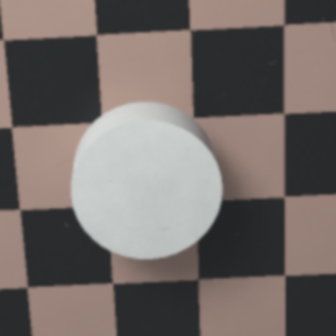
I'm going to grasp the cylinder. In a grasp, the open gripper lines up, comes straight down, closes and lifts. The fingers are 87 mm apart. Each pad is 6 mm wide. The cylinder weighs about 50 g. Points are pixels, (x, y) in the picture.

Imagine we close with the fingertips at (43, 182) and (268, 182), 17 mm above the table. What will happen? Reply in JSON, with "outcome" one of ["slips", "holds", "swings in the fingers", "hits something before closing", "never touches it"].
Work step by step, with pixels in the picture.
Way in: clear.
The fingers overlap it by 4 mm from their tips.
Width at the pads: 57 mm
Once gripped, the pads press on it head-on.
Weight: about 50 g
Center of mass: (145, 180), 2 mm horizontally from the middle of where it's gripped
The pads can hold that.
Answer: {"outcome": "holds"}
